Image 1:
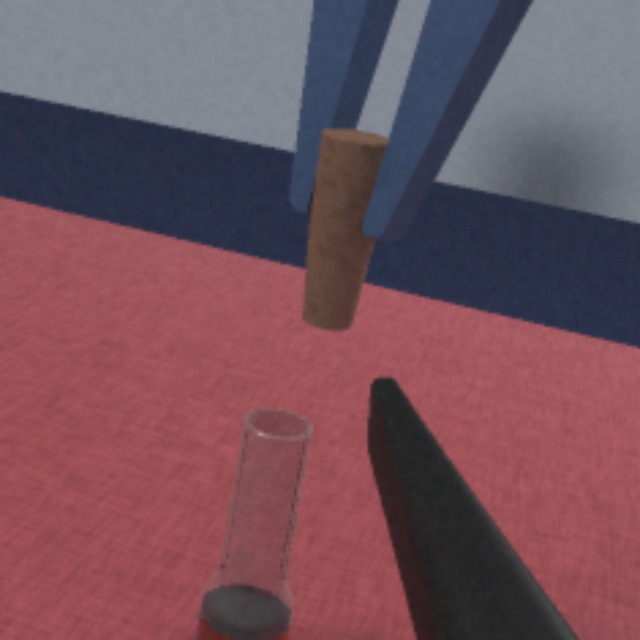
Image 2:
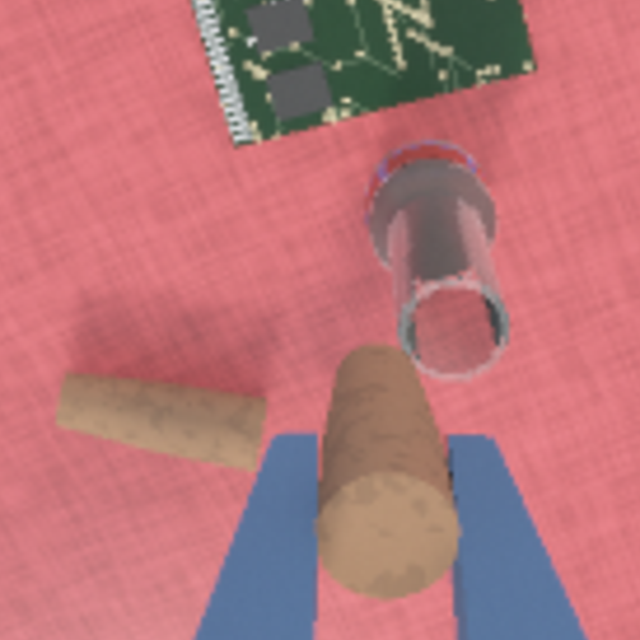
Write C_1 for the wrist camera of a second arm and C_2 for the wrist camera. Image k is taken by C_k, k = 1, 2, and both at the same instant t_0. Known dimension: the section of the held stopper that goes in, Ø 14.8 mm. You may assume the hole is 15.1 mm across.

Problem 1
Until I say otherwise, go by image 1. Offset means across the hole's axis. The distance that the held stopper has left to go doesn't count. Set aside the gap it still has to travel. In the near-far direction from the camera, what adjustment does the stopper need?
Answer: Move it farther from the camera.
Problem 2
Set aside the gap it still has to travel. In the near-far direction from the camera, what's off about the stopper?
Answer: It's too near the camera.
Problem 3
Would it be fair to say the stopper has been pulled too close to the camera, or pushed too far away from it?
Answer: pulled
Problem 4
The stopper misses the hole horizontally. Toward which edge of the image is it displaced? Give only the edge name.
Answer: right
